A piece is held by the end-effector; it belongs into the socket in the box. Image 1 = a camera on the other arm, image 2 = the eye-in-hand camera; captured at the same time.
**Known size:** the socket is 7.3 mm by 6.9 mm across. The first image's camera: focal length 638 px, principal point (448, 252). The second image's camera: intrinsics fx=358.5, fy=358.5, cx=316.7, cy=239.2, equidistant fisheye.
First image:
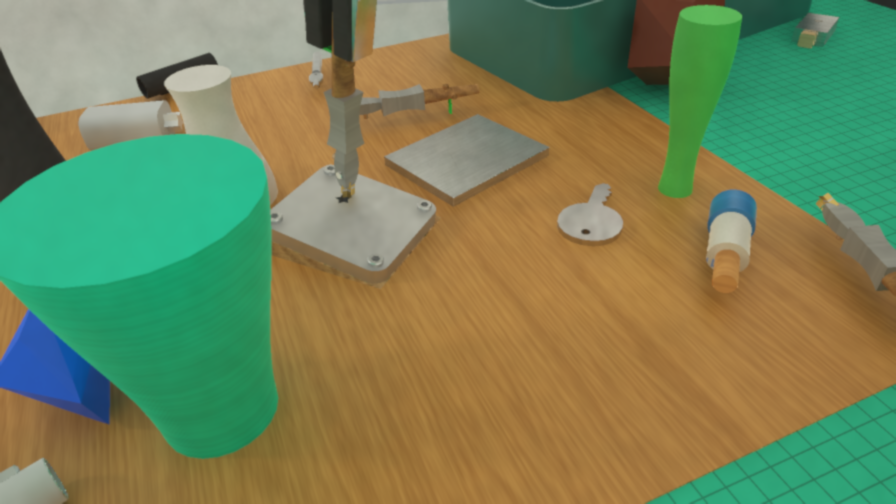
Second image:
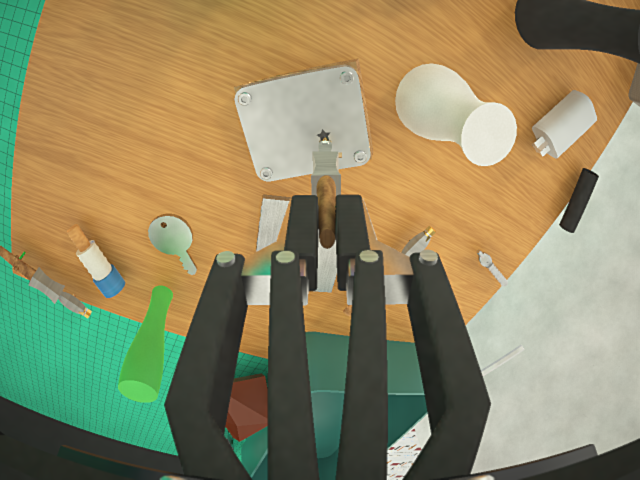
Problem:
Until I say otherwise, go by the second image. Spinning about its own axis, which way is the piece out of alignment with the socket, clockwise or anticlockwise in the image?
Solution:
It's out clockwise.
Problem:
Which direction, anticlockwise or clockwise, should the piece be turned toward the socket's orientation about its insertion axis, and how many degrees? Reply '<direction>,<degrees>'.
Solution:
anticlockwise,10
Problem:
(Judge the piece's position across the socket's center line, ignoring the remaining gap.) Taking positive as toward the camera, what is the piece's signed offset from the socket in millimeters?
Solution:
-4 mm
